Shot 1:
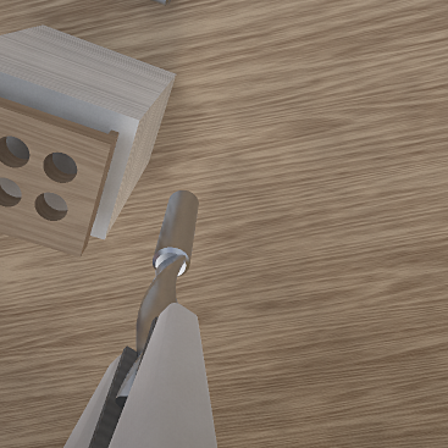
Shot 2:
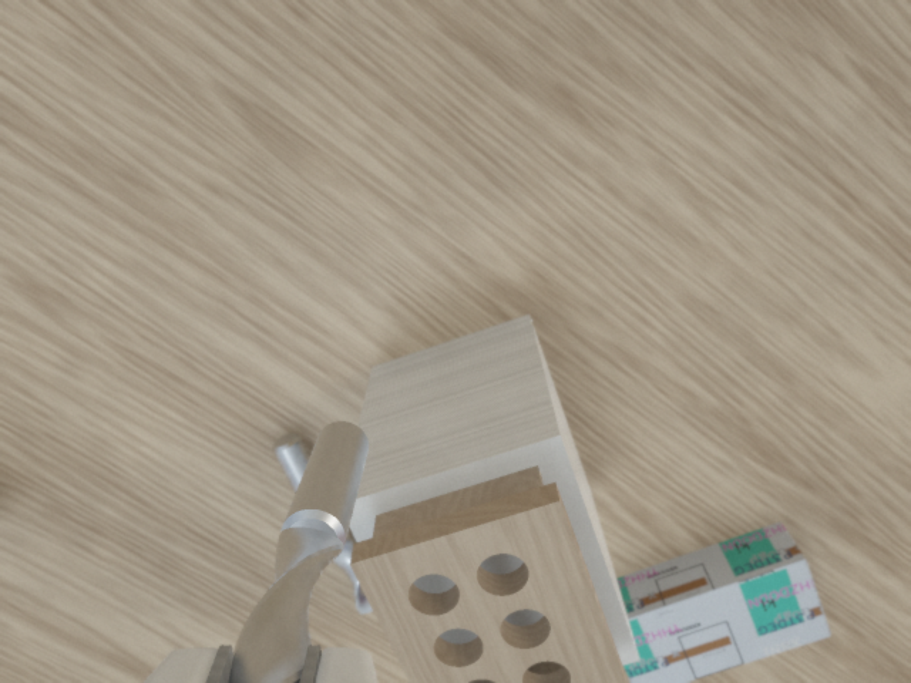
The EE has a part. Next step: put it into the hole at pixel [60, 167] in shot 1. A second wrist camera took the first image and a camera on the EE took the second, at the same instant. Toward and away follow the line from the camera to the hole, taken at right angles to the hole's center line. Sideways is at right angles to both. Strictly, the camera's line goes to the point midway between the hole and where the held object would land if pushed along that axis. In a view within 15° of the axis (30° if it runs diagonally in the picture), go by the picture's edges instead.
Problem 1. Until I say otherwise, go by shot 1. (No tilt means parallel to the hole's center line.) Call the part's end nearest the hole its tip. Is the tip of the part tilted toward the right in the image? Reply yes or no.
no
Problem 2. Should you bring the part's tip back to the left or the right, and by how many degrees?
The right, 3°
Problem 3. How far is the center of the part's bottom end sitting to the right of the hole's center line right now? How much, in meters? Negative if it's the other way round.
0.0419
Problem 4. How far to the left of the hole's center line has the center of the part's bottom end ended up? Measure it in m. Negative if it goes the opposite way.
-0.0419
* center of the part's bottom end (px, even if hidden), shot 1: (183, 201)
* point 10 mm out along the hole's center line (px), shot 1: (47, 180)
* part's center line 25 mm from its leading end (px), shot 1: (175, 243)
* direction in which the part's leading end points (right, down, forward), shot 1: [-0.05, -0.41, 0.91]
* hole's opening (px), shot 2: (433, 595)
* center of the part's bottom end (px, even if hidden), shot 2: (343, 442)
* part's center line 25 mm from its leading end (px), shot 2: (322, 507)
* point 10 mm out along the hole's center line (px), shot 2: (432, 626)
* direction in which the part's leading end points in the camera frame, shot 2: [0.01, -0.33, 0.94]
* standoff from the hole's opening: 0.0014 m
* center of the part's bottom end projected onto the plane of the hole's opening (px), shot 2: (344, 439)
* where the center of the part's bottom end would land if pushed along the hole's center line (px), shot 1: (184, 200)
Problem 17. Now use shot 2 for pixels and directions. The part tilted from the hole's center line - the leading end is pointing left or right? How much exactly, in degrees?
1° right
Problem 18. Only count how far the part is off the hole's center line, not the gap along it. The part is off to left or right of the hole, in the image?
Left
